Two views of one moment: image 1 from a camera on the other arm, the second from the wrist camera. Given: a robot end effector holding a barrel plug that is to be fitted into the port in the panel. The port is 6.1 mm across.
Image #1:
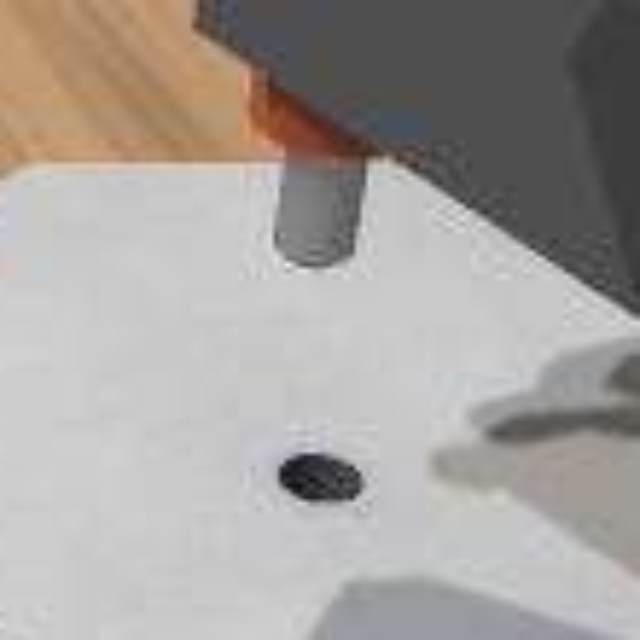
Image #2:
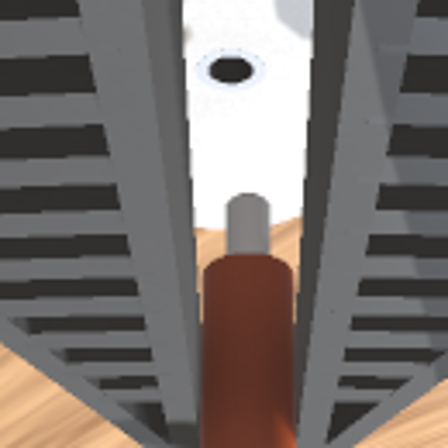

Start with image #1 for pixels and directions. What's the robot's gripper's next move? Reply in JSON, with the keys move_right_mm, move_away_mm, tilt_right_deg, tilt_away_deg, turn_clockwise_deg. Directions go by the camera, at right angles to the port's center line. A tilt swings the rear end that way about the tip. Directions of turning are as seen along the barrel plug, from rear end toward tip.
{"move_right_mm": 2.8, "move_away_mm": 1.3, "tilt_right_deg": 0, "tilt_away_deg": 0, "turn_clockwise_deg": 0}
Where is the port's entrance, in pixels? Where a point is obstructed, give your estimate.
x=320, y=479
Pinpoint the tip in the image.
x=312, y=253
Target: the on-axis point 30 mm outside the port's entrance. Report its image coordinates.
x=376, y=120
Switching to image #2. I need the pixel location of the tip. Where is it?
x=248, y=200
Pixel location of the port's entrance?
x=230, y=70
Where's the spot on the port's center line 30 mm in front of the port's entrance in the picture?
x=229, y=261
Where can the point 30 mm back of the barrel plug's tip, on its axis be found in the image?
x=248, y=416
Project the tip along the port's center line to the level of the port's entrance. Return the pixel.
x=248, y=79
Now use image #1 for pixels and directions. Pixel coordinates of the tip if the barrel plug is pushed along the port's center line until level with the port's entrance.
x=278, y=483
